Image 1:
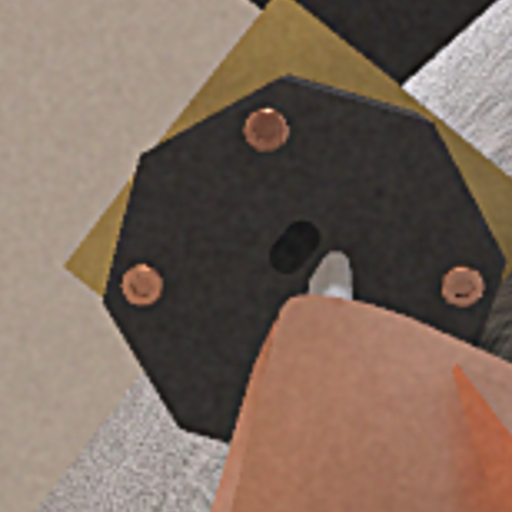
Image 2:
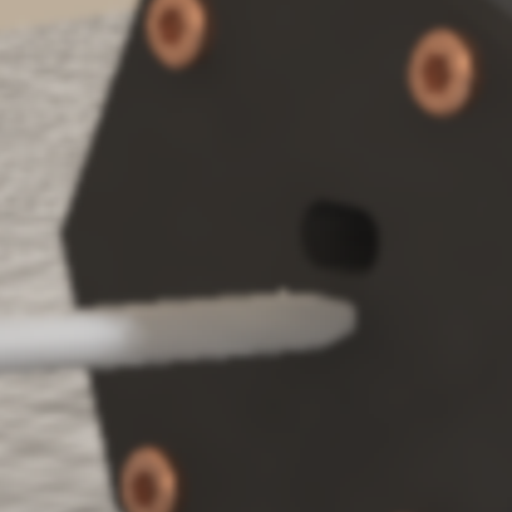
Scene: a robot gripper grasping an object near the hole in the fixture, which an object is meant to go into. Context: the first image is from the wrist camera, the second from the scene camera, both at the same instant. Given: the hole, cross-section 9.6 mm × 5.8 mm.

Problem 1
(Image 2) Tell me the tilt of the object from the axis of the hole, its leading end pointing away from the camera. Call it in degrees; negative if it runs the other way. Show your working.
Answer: If it were straight, the object would be seen about 47° from end-on
It's seen about 47° from end-on
Its back end leans 47 - 47 = 0°
Answer: 0
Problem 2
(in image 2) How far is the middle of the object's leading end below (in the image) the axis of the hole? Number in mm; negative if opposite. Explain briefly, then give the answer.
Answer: Leading end at (335, 317), hole at (340, 238)
Gap along the axis ≈ 0.6 mm
Pushed straight in, it lands at (340, 317)
Its miss has a component of 79.0 px down in the image
Scale that way ≈ 12.22 px/mm
Offset = 79.0 / 12.22 = 6.5 mm
Answer: 6.5
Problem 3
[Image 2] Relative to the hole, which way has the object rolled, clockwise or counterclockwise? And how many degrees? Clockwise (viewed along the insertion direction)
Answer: counterclockwise, 6 degrees
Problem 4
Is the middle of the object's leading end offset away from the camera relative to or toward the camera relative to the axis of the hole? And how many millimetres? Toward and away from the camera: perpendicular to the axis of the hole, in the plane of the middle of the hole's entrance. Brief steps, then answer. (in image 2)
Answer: Leading end at (335, 317), hole at (340, 238)
Gap along the axis ≈ 0.6 mm
Pushed straight in, it lands at (340, 317)
Its miss has a component of 5.2 px away from the camera
Scale that way ≈ 8.33 px/mm
Offset = 5.2 / 8.33 = 0.6 mm
Answer: away, 0.6 mm
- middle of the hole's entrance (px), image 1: (294, 247)
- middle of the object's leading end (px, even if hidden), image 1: (329, 269)
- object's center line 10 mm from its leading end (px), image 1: (329, 284)
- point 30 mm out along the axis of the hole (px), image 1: (285, 292)
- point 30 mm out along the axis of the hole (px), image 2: (63, 257)
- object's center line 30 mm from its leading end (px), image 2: (58, 341)
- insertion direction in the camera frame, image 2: [0.75, -0.14, 0.65]
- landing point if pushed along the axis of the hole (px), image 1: (329, 269)
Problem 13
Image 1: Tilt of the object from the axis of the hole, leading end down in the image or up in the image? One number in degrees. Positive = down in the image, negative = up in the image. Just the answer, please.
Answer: 0
